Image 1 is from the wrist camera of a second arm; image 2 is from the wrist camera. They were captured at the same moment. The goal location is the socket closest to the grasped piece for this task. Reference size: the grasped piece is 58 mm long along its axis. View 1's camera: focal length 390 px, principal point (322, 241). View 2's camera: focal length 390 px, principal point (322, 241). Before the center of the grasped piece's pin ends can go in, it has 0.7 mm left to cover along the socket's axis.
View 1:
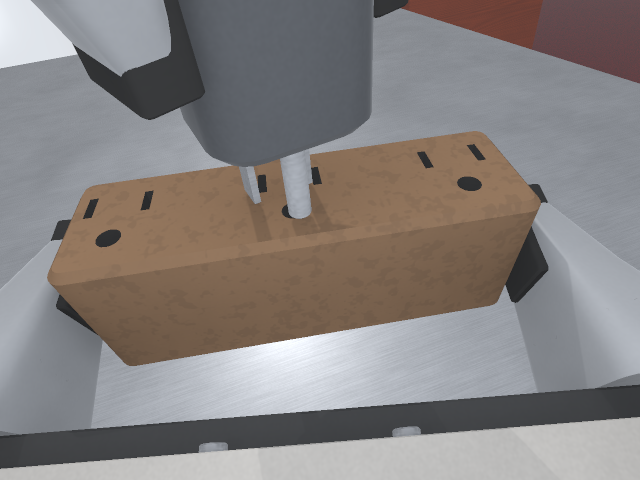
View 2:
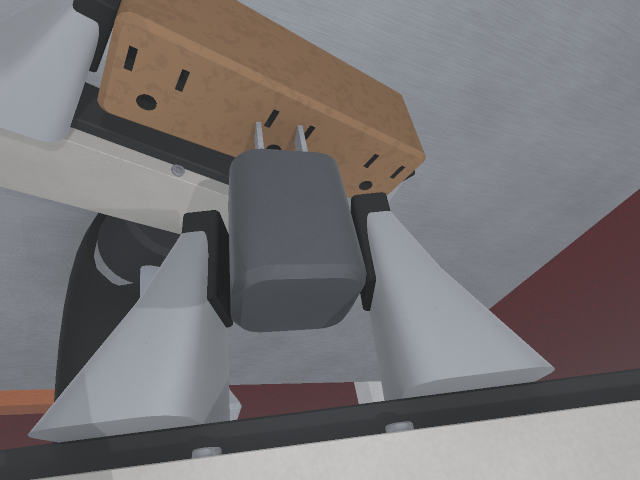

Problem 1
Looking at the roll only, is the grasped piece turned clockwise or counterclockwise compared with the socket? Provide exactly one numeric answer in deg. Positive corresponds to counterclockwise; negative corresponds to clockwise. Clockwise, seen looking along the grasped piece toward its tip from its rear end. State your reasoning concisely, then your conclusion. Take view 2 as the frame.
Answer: Across its tip, its midline runs from (253, 142) to (297, 146)
Matched to the socket, that would run from (255, 136) to (295, 151)
So it's rolled about 21° counterclockwise
So: 21
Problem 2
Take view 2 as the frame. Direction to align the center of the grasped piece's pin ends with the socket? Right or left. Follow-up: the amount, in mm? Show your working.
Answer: Tip at (276, 144), socket at (282, 138)
Gap along the axis ≈ 0.7 mm
Pushed straight in, it lands at (276, 143)
Its miss has a component of 6.5 px left
Scale that way ≈ 3.14 px/mm
Offset = 6.5 / 3.14 = 2.1 mm
So: 2.1 mm right
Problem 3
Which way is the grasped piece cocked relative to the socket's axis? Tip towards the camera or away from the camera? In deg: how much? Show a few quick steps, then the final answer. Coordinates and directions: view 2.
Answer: If it were straight, the grasped piece would be seen about 42° from end-on
It's seen about 39° from end-on
Its rear end leans 42 - 39 = 3° towards the camera, so its tip points away from the camera
So: 3° away
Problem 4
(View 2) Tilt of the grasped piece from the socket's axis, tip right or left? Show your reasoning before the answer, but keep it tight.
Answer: Tip at (276, 144)
50 mm back along its center line: (294, 276)
If it were straight, that would be at (288, 281)
The difference has a component of 6.3 px right
At about 4.05 px/mm, that's 6.3 / 4.05 = 1.6 mm
Its rear end leans asin(1.6 / 50) = 2° that way, so its tip points left
So: Left
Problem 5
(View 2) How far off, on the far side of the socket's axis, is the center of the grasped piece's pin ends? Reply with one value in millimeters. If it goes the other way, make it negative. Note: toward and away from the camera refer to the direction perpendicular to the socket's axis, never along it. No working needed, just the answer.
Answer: 1.9
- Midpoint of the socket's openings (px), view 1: (291, 193)
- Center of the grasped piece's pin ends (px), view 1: (288, 198)
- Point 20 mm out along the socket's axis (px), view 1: (277, 110)
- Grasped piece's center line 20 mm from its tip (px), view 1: (274, 112)
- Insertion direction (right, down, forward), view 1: [0.07, 0.69, 0.72]
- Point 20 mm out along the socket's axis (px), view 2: (286, 184)
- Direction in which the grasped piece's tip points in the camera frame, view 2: [-0.16, -0.80, 0.58]
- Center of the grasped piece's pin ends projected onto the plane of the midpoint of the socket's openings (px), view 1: (288, 201)
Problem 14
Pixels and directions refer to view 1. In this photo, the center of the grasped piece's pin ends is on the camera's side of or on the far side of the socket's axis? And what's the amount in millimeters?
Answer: 2.7 mm to the camera's side
